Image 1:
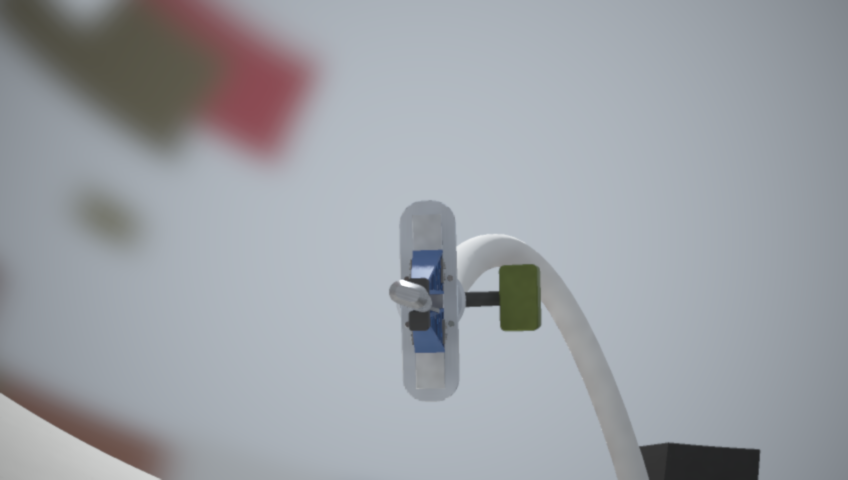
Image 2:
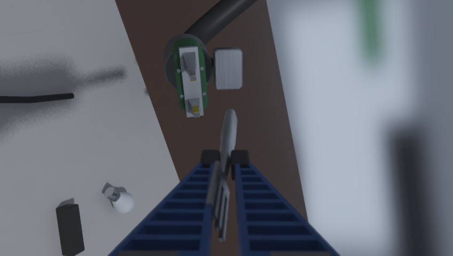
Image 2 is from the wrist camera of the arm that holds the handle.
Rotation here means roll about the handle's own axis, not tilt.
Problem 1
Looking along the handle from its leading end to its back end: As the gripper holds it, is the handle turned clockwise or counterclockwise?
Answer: clockwise

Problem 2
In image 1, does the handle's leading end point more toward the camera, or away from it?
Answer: toward
